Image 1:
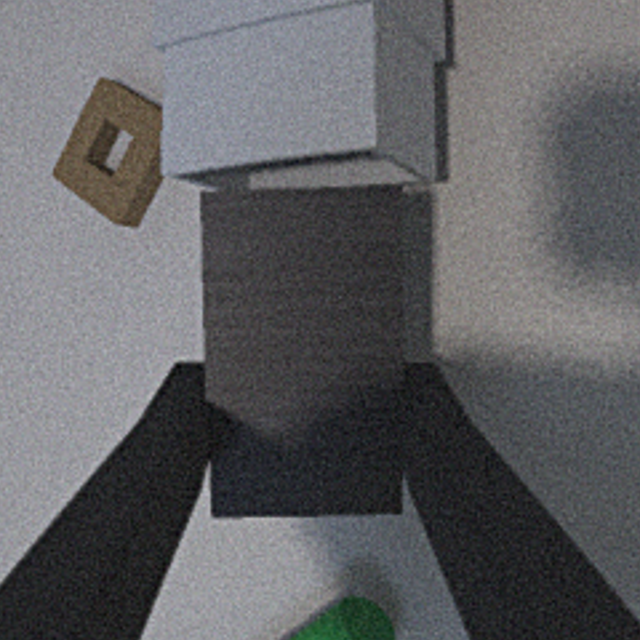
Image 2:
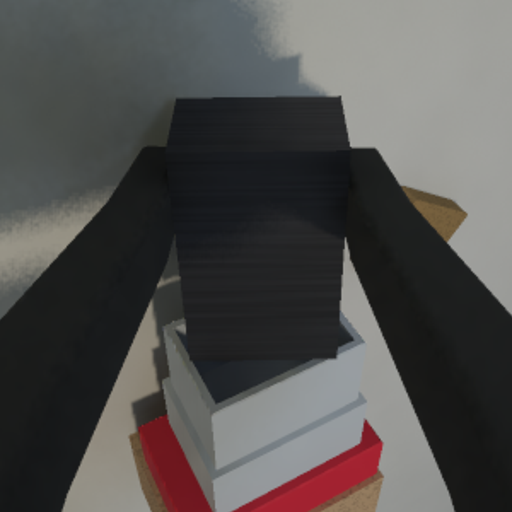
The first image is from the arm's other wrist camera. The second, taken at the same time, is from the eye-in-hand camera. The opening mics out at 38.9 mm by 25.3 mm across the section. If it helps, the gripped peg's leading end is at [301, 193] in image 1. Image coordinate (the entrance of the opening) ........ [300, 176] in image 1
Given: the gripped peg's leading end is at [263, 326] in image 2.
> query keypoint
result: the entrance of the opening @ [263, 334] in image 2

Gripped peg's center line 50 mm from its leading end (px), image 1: [306, 455]
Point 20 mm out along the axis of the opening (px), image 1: [300, 281]
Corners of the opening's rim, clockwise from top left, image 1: [177, 176], [368, 150], [421, 180], [248, 197]
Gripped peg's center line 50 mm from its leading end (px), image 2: [259, 160]
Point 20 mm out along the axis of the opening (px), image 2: [263, 281]
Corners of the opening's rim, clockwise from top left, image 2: [173, 328], [304, 274], [354, 340], [215, 404]
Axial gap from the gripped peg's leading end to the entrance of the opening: 3.5 mm
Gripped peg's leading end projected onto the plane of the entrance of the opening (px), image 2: [263, 335]
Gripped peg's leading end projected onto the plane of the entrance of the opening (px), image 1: [301, 175]
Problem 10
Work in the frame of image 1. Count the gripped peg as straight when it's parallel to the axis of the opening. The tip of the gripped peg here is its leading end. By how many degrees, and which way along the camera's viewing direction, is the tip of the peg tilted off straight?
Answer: 5° toward the camera
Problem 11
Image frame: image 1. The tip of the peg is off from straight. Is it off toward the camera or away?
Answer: toward
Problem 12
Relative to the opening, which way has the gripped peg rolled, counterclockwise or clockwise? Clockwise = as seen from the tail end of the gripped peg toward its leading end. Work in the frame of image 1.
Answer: Clockwise
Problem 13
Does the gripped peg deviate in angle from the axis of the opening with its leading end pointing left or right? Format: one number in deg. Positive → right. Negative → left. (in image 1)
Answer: -1
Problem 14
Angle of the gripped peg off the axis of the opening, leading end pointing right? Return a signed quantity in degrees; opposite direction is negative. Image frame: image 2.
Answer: 1
